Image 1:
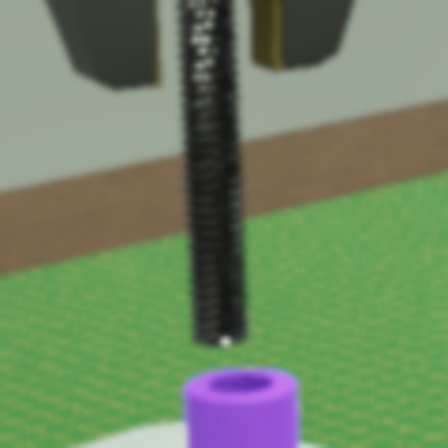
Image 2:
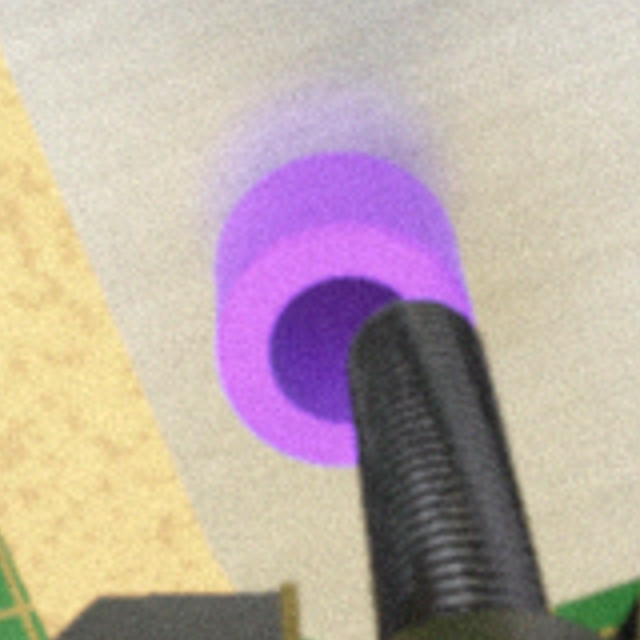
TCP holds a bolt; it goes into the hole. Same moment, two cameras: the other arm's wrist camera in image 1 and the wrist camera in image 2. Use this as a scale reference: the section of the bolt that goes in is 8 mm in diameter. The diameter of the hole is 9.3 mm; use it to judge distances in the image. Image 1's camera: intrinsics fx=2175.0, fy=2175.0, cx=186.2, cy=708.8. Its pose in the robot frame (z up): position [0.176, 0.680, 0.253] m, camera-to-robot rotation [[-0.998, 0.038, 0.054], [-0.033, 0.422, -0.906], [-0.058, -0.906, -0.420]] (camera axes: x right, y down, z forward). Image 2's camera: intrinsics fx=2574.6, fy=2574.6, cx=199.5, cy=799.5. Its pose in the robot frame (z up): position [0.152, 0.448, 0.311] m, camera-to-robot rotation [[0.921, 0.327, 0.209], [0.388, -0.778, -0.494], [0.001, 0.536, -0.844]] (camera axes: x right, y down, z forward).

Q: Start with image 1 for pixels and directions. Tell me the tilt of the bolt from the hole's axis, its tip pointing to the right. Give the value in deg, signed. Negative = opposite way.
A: -1
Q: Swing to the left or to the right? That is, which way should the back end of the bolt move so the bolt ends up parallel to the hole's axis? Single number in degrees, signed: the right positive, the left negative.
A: -1
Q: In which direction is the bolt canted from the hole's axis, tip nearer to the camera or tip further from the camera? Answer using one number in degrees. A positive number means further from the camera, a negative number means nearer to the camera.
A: +1
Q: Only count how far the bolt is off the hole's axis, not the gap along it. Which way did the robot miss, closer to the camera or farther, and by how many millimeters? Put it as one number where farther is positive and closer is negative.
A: -3.4 mm
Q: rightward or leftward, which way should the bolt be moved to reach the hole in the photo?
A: rightward
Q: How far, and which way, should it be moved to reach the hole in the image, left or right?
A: 2.3 mm right
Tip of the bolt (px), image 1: (220, 338)
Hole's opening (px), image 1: (240, 384)
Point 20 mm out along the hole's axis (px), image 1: (232, 235)
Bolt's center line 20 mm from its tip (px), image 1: (213, 185)
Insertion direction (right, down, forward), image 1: [0.06, 0.91, 0.42]
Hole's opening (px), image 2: (346, 350)
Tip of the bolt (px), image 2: (415, 361)
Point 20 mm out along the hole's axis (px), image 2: (365, 500)
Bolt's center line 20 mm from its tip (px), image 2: (443, 516)
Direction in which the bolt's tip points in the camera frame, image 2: [0.00, -0.52, 0.85]
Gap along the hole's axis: 7.3 mm
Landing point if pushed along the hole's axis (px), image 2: (406, 312)
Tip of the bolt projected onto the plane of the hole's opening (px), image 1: (223, 392)
